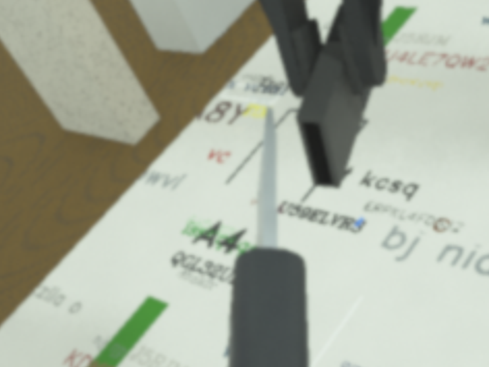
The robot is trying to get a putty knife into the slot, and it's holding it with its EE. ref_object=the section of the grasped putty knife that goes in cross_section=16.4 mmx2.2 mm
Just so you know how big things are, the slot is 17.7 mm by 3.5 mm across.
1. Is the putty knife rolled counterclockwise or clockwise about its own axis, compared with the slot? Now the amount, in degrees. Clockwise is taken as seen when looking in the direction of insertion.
clockwise, 17°
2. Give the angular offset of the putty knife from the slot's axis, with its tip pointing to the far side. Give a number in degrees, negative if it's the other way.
+9
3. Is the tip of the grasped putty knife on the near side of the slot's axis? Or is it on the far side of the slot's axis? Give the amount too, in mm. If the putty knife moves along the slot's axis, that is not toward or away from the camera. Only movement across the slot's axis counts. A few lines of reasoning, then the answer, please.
Tip at [266, 136], slot at [318, 154]
Gap along the axis ≈ 5.4 mm
Pushed straight in, it lands at [274, 115]
Its miss has a component of 20.9 px to the near side
Scale that way ≈ 3.41 px/mm
Offset = 20.9 / 3.41 = 6.1 mm
=> near side, 6.1 mm
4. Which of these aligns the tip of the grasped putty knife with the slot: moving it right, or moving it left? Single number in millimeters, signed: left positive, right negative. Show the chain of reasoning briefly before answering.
Tip at [266, 136], slot at [318, 154]
Gap along the axis ≈ 5.4 mm
Pushed straight in, it lands at [274, 115]
Its miss has a component of 54.9 px left
Scale that way ≈ 5.13 px/mm
Offset = 54.9 / 5.13 = 10.7 mm
=> -10.7
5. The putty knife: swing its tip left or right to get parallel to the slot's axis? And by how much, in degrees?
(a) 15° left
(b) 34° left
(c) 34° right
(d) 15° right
d
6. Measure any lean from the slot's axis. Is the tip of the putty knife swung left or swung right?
It's swung left.
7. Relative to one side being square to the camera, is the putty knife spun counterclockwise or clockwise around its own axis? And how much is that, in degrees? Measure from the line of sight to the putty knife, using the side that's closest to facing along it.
clockwise, 5°
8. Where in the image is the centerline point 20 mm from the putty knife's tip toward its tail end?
[266, 215]
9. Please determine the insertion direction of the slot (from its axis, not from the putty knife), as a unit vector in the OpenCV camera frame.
[0.29, -0.79, 0.53]
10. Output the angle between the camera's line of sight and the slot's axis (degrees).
50°
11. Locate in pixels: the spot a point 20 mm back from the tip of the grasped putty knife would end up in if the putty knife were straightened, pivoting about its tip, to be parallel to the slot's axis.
[232, 217]
